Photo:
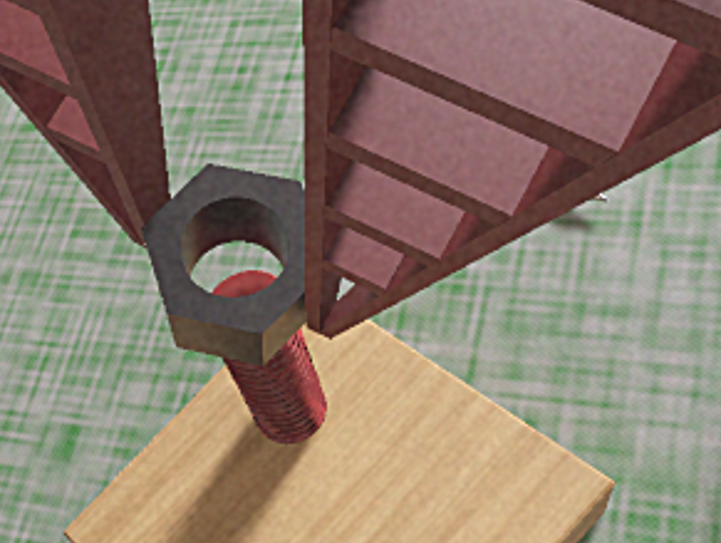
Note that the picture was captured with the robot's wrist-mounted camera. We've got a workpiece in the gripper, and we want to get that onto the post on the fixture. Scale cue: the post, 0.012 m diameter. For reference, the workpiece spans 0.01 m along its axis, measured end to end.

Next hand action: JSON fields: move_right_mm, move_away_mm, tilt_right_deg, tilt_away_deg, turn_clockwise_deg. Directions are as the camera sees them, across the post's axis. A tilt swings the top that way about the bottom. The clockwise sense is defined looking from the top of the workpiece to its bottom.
{"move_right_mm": -0.1, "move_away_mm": 0.2, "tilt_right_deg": -8, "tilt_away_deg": 14, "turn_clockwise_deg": 0}
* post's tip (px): x=245, y=305
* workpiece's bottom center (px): x=237, y=287
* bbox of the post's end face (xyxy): [203, 268, 288, 343]
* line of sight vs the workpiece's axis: 26 degrees
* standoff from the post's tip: 4.2 mm
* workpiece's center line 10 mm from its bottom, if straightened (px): x=215, y=235
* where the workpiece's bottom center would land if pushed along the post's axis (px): x=246, y=306
